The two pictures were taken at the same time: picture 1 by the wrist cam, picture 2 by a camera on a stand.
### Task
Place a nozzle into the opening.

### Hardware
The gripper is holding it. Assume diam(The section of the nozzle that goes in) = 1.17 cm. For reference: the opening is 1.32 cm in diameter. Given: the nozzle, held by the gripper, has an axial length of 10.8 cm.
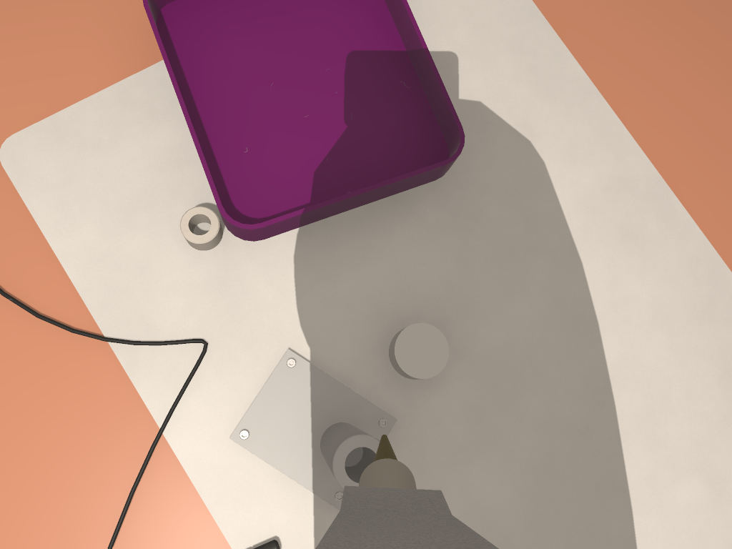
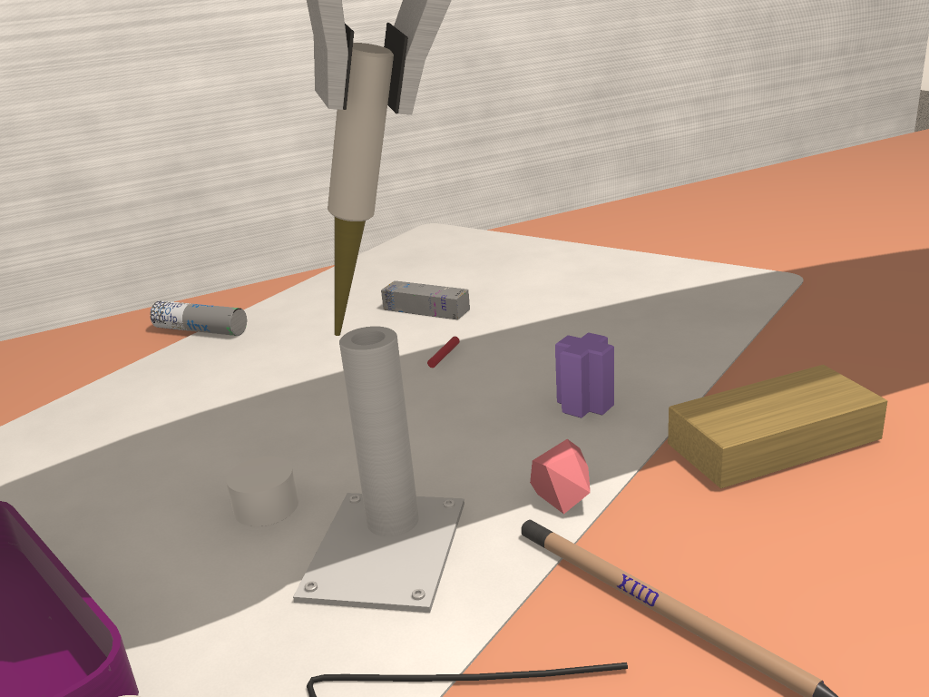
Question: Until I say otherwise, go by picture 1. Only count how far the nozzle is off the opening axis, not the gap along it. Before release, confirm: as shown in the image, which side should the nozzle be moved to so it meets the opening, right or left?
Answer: Left
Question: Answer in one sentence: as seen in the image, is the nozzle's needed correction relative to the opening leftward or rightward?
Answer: Its needed correction is leftward.
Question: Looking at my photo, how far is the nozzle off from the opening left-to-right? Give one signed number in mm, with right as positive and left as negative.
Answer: +8.5 mm
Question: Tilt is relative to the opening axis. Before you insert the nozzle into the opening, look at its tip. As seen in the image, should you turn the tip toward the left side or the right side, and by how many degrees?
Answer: The left side, 8 degrees
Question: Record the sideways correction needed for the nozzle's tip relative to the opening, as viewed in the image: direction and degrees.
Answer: Left, 8°
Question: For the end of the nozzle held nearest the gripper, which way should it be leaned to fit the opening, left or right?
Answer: right
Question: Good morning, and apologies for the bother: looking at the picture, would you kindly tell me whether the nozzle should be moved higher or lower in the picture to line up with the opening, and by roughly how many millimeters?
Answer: Lower, by 10.0 mm
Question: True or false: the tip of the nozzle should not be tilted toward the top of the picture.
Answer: True
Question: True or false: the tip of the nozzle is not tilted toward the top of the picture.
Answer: False
